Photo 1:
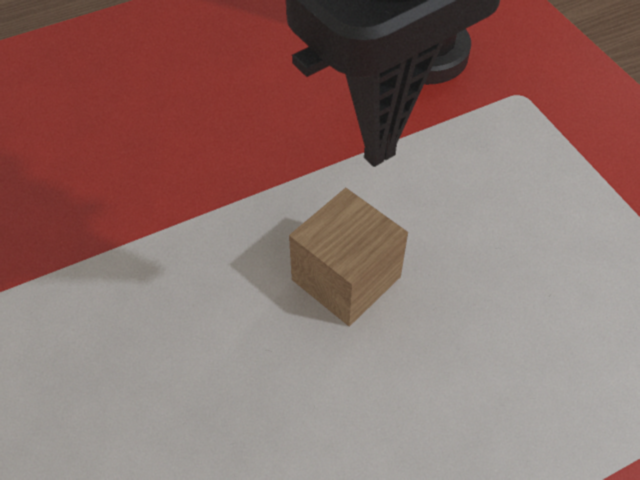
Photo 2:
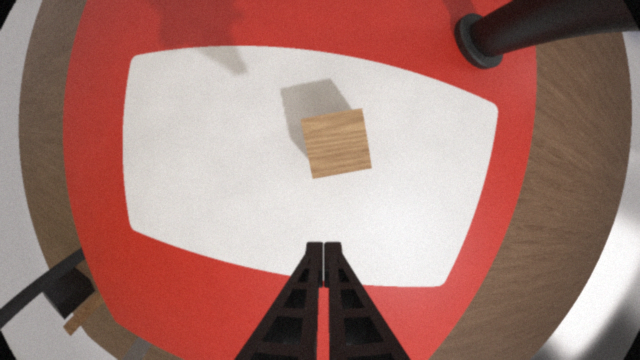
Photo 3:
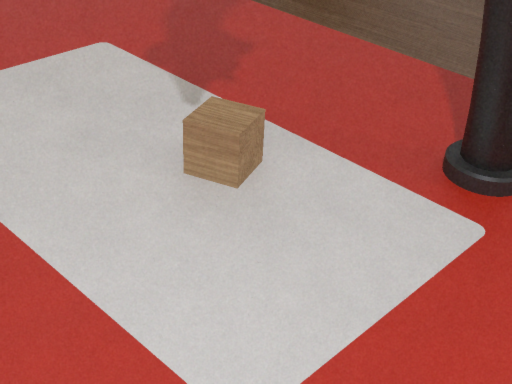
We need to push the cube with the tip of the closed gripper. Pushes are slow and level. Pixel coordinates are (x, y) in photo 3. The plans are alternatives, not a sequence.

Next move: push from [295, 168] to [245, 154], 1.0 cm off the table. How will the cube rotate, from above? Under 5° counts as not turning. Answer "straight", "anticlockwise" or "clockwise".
anticlockwise

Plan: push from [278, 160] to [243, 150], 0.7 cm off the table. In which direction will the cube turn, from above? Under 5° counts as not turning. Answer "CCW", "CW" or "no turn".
CCW

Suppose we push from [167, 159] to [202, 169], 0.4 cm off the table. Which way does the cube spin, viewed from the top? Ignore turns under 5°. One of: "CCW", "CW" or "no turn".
CCW

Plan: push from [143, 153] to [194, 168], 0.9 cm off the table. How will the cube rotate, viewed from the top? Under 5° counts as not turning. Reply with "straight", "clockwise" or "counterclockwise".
counterclockwise

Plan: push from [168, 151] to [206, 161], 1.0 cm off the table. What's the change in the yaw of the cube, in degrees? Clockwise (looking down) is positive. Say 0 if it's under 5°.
-15
